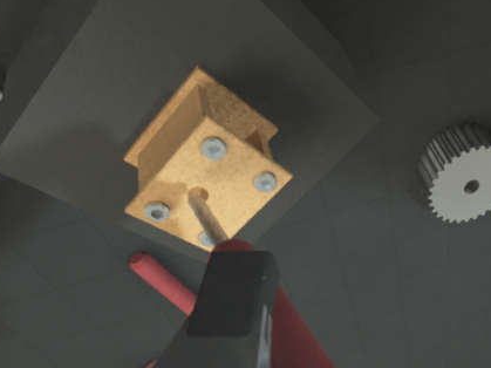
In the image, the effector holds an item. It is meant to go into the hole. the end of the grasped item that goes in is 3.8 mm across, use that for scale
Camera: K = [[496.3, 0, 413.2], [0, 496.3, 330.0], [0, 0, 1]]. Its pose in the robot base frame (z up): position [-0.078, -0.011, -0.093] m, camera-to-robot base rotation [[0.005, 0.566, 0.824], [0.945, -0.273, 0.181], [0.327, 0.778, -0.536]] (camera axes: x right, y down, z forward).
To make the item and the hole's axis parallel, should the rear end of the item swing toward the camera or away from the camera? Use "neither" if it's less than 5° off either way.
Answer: away
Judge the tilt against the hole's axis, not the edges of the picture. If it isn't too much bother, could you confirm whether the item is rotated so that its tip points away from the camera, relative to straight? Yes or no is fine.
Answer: Yes
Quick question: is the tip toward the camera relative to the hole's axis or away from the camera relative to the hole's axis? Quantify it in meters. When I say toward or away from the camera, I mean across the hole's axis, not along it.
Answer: toward, 0.0043 m
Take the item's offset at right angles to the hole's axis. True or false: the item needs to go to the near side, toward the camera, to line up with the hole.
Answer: False
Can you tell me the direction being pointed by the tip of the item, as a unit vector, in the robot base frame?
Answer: [0.17, -0.23, -0.96]
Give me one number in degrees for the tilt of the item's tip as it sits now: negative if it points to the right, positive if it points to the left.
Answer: +11°
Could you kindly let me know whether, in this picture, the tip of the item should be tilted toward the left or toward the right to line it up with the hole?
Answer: The tip should be tilted toward the right.
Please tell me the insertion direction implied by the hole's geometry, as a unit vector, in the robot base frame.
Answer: [0.00, 0.00, -1.00]
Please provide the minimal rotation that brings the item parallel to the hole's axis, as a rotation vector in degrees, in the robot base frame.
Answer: [13, 10, 0]
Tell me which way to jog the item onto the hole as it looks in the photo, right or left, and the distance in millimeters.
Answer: Right, 1.9 millimeters
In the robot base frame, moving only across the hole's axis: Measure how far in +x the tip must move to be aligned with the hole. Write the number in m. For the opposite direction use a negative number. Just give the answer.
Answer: 0.0047
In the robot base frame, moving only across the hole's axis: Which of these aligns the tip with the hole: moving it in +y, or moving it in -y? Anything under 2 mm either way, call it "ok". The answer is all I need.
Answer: ok
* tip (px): (190, 191)
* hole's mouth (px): (198, 195)
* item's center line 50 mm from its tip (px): (254, 297)
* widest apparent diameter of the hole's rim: 21 px
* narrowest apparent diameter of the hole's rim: 16 px
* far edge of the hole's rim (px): (199, 203)
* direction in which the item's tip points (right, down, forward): [-0.53, -0.58, 0.61]
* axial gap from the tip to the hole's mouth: 0.0040 m
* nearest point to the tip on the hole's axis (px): (199, 205)
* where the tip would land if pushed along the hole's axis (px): (188, 182)
